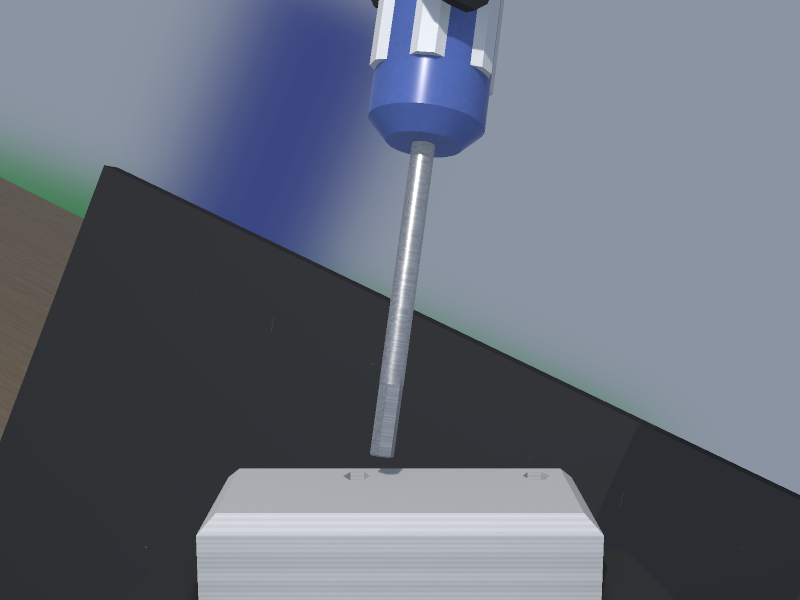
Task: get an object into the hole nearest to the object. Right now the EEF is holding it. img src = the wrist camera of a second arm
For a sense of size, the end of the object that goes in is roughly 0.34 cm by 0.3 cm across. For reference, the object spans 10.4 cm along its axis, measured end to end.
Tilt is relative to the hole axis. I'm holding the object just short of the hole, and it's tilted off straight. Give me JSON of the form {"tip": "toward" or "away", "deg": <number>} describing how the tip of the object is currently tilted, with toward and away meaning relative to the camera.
{"tip": "toward", "deg": 16}
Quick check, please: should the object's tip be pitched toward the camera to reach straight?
No
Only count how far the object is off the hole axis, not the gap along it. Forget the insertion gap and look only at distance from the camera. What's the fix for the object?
Move it away from the camera.
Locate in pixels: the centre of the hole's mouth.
[356, 475]
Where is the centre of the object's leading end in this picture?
[381, 456]
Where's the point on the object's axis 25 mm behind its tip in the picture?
[405, 280]
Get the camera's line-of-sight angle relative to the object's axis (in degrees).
88
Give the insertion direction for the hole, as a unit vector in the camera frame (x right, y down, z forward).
[0.00, 0.99, 0.15]
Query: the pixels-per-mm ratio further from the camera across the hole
2.5
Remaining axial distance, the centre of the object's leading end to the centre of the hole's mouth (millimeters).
3 mm
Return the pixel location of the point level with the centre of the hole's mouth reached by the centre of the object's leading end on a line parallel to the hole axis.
[381, 478]
